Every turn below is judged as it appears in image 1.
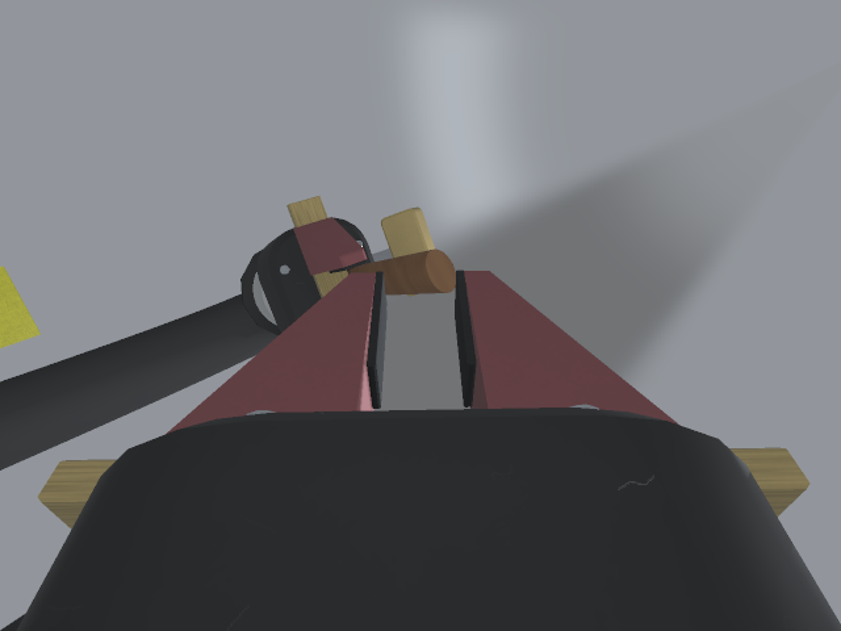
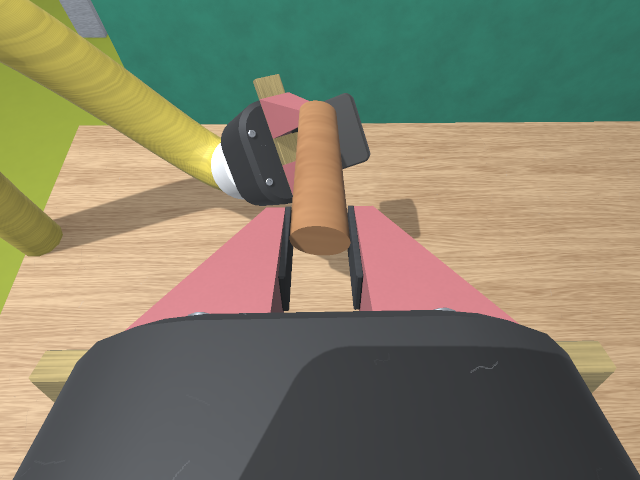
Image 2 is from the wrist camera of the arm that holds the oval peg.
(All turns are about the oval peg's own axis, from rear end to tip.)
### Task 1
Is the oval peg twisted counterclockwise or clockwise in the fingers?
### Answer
Counterclockwise
